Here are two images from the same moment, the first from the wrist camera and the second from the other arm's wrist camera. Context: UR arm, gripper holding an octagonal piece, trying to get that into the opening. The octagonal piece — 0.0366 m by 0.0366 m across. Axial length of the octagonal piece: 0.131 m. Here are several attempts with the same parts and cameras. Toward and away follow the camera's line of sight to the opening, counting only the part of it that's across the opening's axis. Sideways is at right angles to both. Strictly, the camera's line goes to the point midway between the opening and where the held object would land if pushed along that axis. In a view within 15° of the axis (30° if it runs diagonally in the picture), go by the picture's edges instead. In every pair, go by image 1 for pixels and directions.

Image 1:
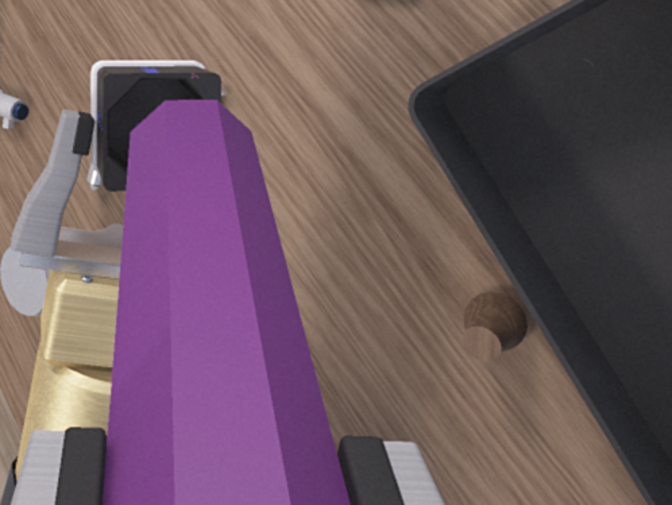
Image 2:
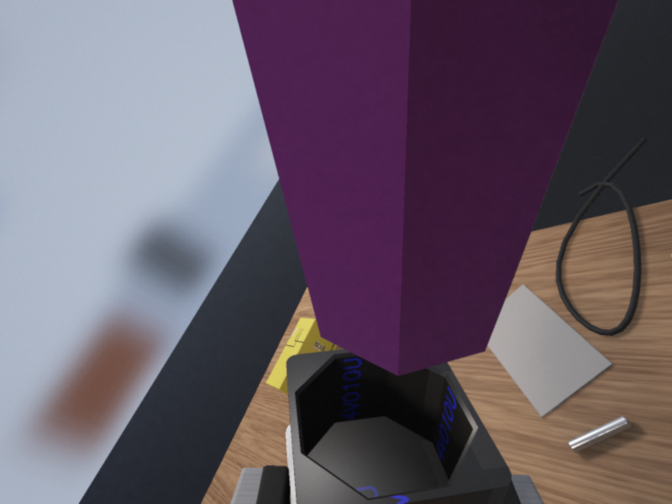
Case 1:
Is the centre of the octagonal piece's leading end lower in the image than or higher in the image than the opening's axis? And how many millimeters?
Higher, 0.8 mm
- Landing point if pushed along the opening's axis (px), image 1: [168, 129]

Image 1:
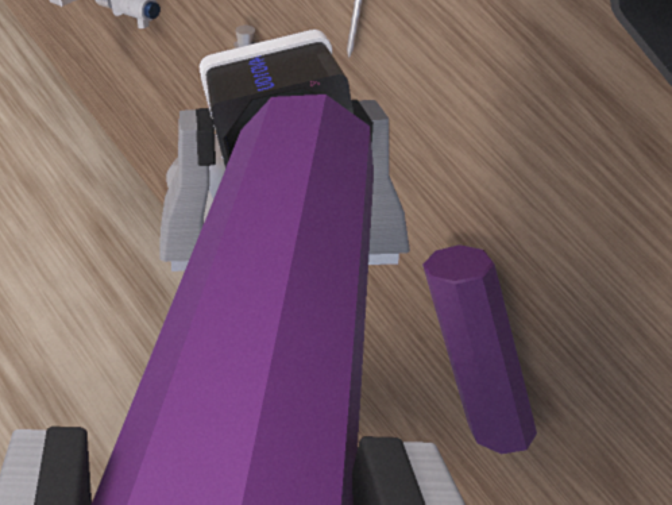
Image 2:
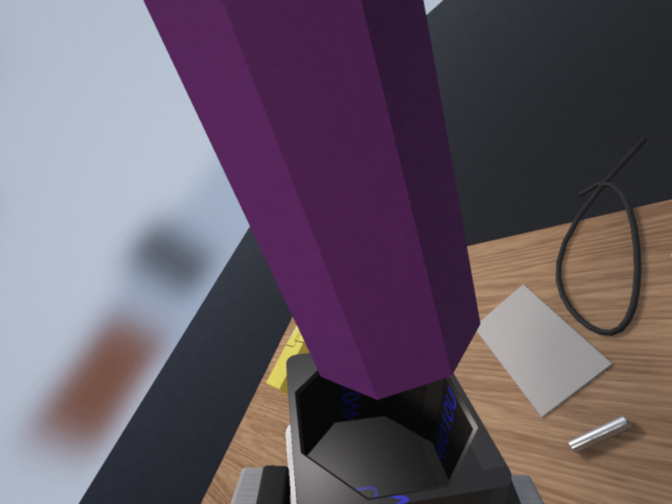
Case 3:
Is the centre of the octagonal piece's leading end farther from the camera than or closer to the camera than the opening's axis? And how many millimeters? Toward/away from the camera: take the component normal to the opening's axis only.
Closer, 7.5 mm
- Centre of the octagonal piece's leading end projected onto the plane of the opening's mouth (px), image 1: [296, 123]

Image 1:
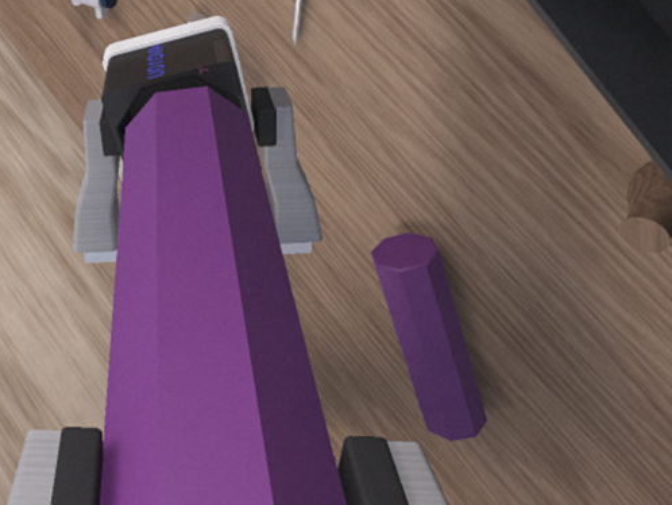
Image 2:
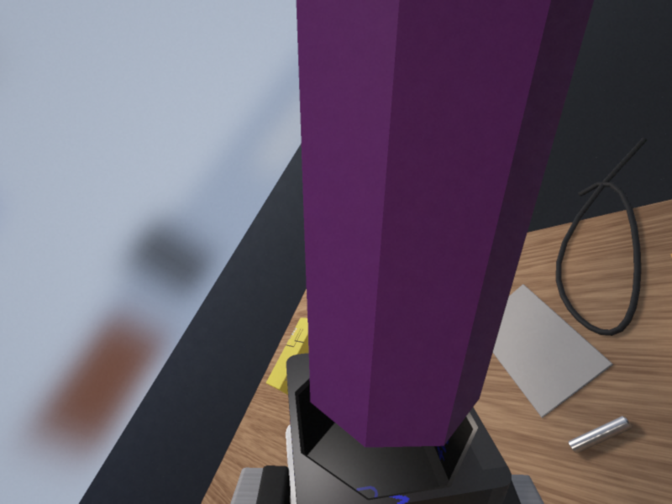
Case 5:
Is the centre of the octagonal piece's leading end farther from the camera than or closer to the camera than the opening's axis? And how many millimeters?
Closer, 2.8 mm
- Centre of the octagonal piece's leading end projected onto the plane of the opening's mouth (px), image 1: [187, 127]

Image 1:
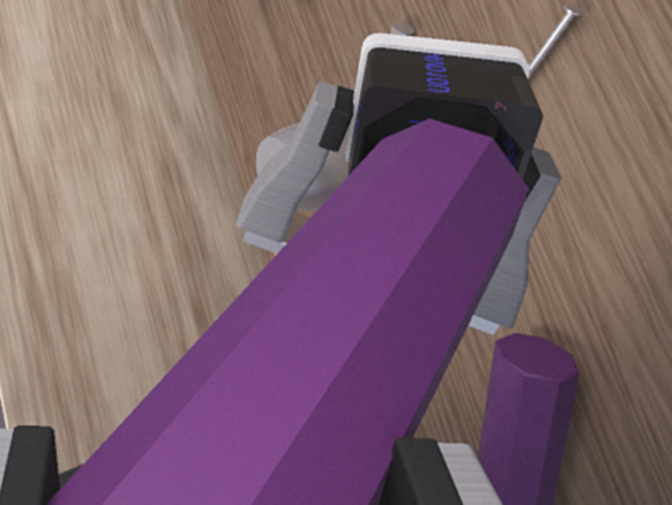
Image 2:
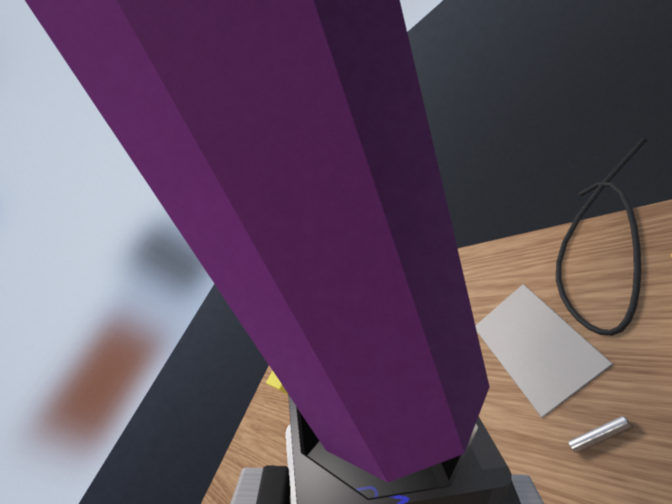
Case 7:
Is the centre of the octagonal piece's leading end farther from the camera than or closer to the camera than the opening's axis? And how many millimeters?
Farther, 2.3 mm
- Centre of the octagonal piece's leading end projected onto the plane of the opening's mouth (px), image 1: [444, 170]

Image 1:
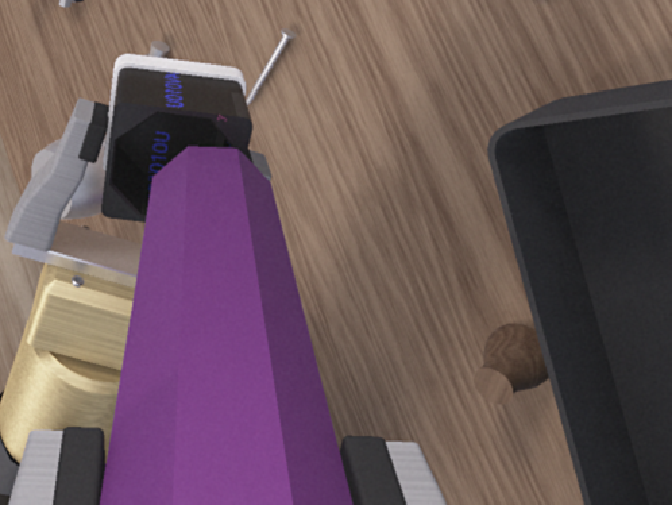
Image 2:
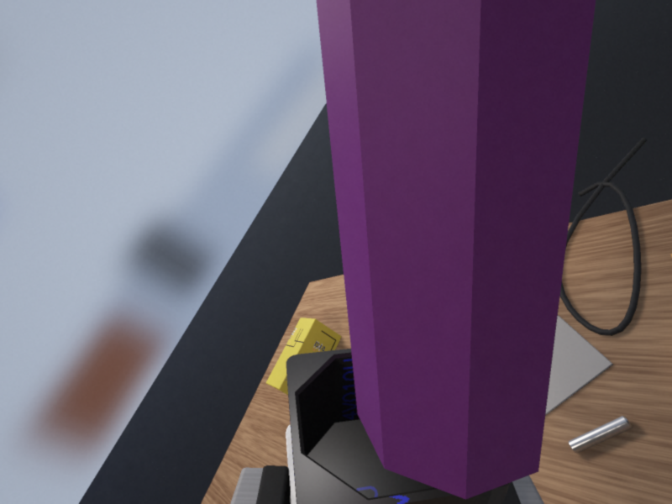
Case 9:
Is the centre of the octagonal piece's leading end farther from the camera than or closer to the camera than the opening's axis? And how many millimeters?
Farther, 10.0 mm
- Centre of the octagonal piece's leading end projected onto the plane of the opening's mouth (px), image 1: [209, 193]

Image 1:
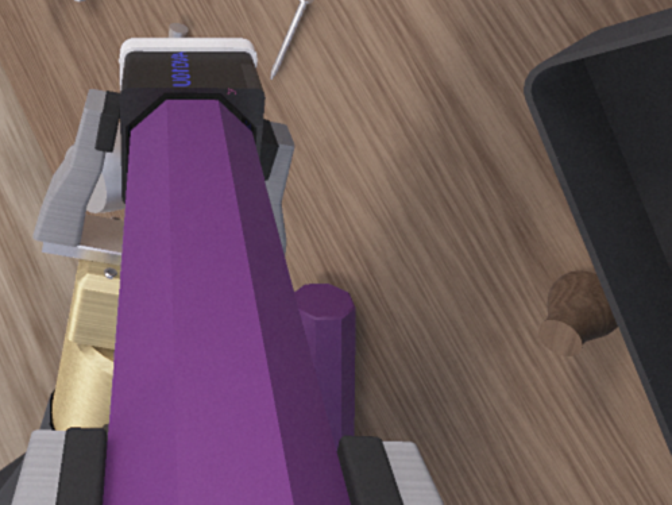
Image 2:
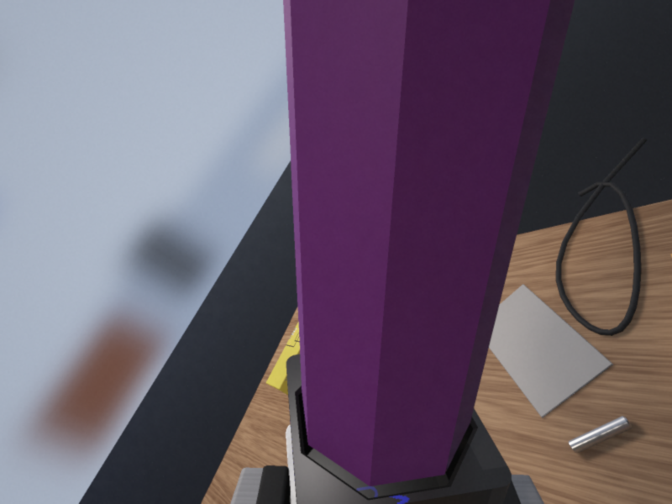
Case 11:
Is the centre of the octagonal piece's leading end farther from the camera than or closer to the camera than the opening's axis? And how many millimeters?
0.0 mm
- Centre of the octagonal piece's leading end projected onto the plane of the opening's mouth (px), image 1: [190, 150]
